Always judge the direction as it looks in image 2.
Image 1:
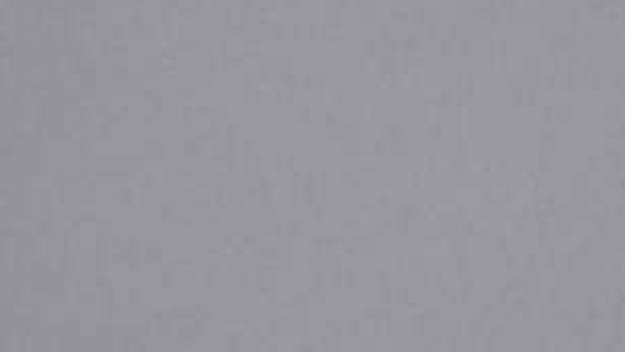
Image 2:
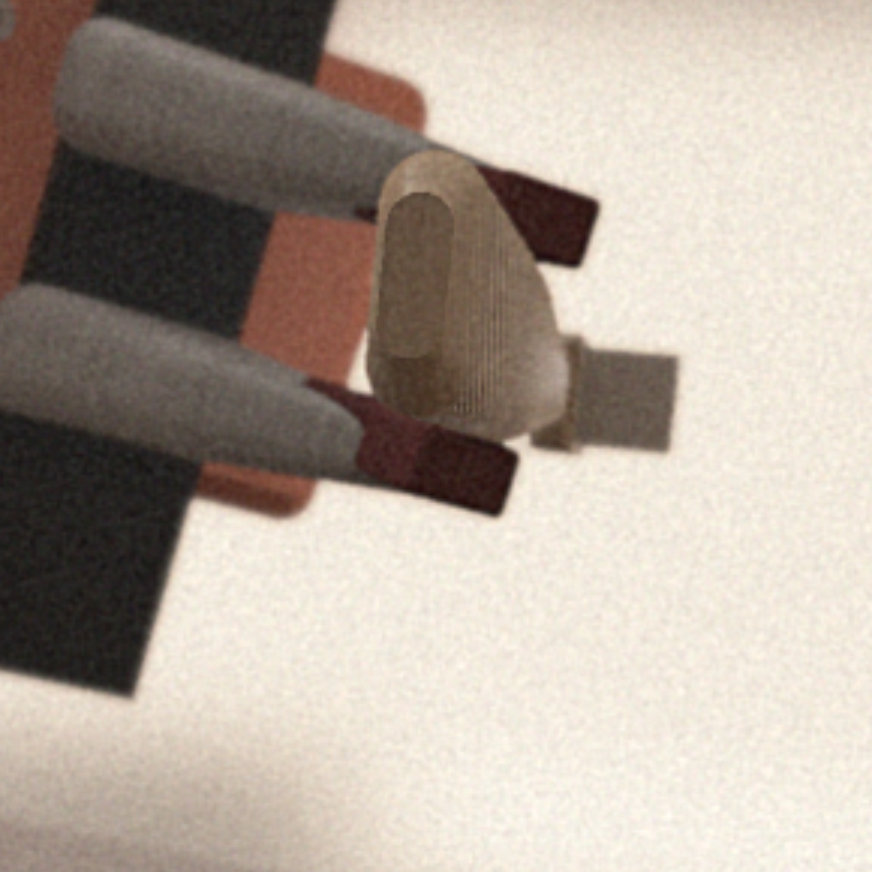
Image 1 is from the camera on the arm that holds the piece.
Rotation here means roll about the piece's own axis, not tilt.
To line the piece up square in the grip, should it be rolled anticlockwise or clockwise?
Clockwise
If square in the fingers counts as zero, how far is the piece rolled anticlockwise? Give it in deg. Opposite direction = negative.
12
